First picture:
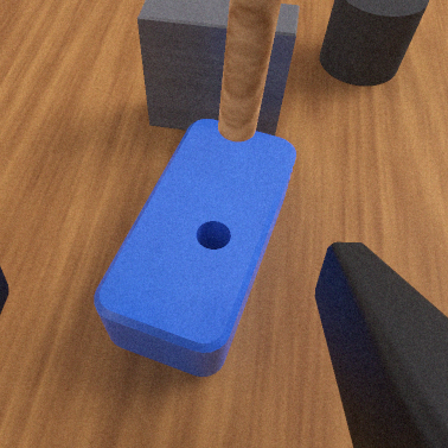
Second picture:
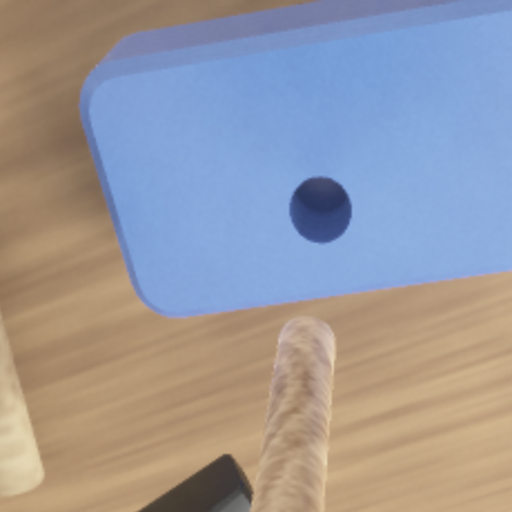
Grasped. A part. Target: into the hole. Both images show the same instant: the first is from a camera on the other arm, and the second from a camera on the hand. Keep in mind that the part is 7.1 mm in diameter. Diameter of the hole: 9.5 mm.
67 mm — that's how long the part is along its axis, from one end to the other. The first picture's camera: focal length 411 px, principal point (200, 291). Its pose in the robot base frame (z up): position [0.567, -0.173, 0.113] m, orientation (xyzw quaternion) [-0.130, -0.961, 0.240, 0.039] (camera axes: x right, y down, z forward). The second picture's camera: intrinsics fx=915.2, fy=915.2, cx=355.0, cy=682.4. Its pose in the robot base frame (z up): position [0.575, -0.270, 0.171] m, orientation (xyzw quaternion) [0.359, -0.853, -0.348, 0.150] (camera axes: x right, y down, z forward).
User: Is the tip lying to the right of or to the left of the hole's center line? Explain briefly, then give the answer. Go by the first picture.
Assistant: Tip at (236, 127), hole at (213, 235)
Gap along the axis ≈ 37.7 mm
Pushed straight in, it lands at (224, 243)
Its miss has a component of 11.3 px to the right
Scale that way ≈ 3.7 px/mm
Offset = 11.3 / 3.7 = 3.1 mm
Final answer: right
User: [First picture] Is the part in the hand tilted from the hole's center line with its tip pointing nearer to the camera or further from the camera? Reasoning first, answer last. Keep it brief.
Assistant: If it were straight, the part would be seen about 50° from end-on
It's seen about 48° from end-on
Its tail end leans 50 - 48 = 2° nearer to the camera, so its tip points further from the camera
Final answer: further
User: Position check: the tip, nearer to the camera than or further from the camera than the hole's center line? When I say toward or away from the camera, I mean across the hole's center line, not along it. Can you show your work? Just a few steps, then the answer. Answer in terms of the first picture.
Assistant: The first picture: tip at (236, 127), hole at (213, 235)
The second picture: tip at (307, 343), hole at (320, 210)
Let g be the gap along the axis, d the offset away from the first picture's camera, and s the offset to the right in the first picture
s ≈ 3.1 mm
In the first picture it looks 20.1 mm out along the axis: 0.59 g + 0.81 d - 0.02 s = 20.1
In the second picture it looks -0.7 mm across the axis (right is positive): 0.88 d + 0.48 s = -0.7
Solving: g = 37.6 mm, d = -2.5 mm
Final answer: nearer
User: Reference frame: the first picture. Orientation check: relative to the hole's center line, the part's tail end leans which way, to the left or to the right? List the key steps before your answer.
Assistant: Tip at (236, 127)
20 mm back along its center line: (252, 17)
If it were straight, that would be at (249, 14)
The difference has a component of 3.8 px to the right
At about 6.94 px/mm, that's 3.8 / 6.94 = 0.5 mm
Its tail end leans asin(0.5 / 20) = 1° that way, so its tip points to the left
Final answer: right
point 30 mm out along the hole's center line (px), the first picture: (219, 149)
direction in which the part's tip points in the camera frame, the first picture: [-0.04, 0.43, 0.90]
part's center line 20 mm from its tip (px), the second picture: (296, 430)
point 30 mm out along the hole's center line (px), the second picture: (315, 288)
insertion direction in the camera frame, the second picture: [-0.01, -0.70, 0.71]
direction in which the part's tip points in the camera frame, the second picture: [0.02, -0.73, 0.68]
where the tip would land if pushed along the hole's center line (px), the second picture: (314, 237)
